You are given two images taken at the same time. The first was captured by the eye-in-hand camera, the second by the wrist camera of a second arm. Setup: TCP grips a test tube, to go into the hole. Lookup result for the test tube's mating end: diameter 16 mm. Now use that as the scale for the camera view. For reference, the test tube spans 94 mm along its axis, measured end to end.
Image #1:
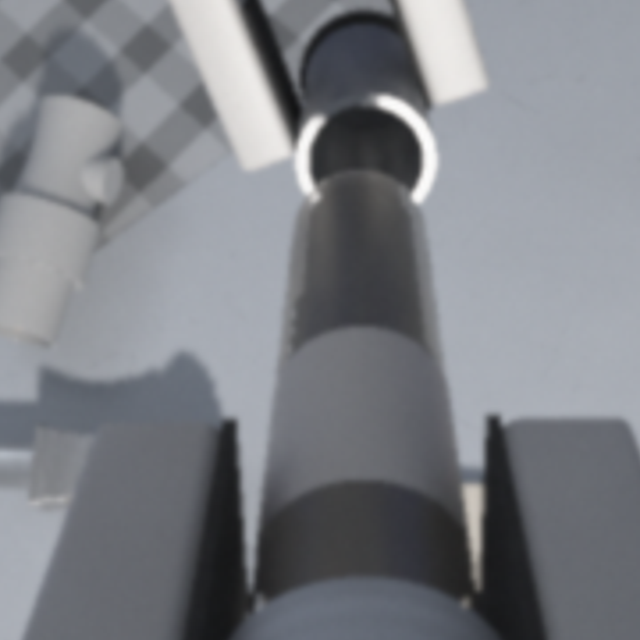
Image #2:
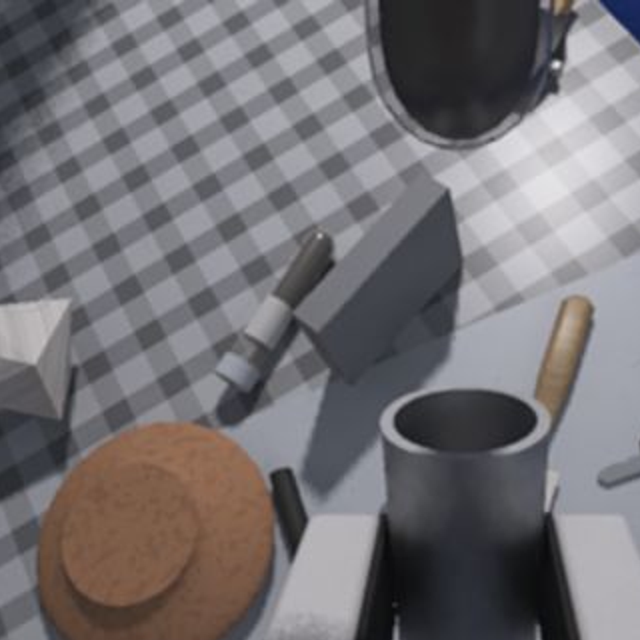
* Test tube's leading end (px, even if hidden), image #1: (359,213)
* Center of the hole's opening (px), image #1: (365,162)
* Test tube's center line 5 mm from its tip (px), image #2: (459,86)
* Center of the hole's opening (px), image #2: (465,417)
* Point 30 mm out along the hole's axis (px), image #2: (462,139)

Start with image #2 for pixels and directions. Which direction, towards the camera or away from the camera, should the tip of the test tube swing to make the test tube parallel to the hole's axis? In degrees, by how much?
0 deg
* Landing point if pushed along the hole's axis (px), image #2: (463,432)
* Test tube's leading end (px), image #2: (460,148)
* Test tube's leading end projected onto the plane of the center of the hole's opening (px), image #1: (358,137)
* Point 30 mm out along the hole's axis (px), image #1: (368,242)
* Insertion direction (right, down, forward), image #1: [0.02, -0.48, 0.88]
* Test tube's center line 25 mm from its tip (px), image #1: (360,302)

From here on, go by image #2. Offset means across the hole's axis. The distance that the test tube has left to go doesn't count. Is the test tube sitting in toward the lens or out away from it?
in

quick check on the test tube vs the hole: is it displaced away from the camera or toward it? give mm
toward the camera, 3.9 mm
